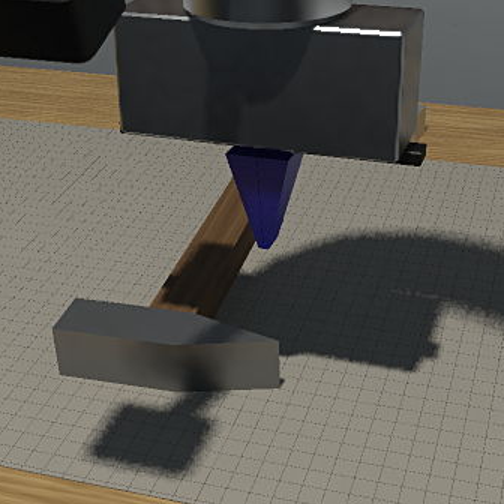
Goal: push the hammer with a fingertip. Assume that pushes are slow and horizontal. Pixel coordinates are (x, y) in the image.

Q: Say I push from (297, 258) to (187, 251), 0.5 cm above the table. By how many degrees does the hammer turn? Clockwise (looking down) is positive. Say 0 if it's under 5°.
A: -22

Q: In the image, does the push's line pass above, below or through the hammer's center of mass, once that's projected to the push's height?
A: Above it
